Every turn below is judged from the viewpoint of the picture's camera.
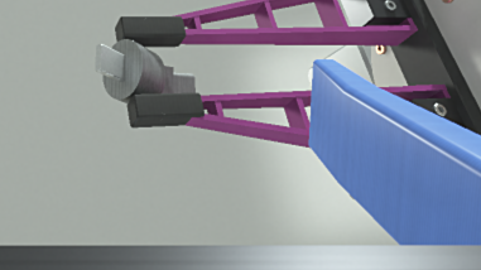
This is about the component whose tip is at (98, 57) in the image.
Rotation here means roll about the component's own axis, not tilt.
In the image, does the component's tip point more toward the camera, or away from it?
toward

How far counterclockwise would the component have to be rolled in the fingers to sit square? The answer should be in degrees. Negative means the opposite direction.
+11
